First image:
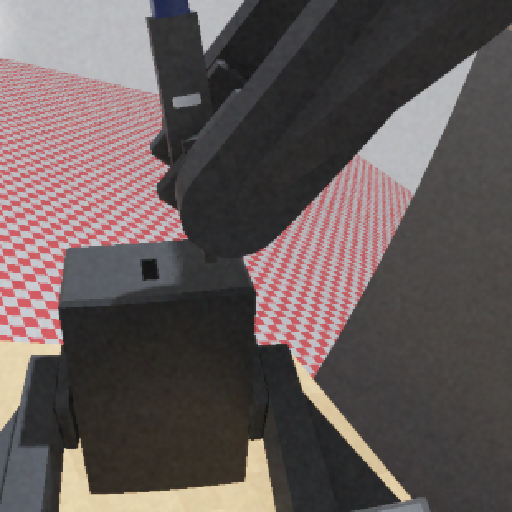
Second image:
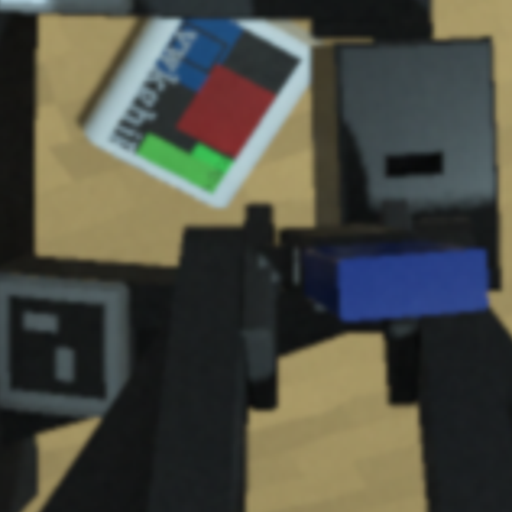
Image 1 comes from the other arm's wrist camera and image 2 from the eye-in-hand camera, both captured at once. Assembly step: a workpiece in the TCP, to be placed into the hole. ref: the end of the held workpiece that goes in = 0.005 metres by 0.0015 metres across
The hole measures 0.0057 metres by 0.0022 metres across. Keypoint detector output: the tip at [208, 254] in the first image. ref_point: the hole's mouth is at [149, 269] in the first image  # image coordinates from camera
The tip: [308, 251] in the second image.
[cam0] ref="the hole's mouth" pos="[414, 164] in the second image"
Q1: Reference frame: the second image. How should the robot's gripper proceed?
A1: Tilt the workpiece's rear end 4° left and 7° down in the image, pivoting on its tip. Move the workpiece 1.1 cm right and 0.7 cm up in the image. Then guide it straight in.
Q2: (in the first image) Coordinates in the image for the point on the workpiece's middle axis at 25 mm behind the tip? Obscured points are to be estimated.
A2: [175, 46]
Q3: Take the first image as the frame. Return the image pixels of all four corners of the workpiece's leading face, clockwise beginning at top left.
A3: [199, 247], [211, 244], [217, 262], [205, 264]
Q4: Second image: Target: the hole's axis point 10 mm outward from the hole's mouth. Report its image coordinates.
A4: [430, 174]
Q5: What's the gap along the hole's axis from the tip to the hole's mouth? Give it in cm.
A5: 0.8 cm
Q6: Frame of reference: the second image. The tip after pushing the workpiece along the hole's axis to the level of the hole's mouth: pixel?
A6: [303, 237]
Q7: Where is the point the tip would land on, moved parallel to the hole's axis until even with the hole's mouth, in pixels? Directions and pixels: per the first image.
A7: [209, 309]
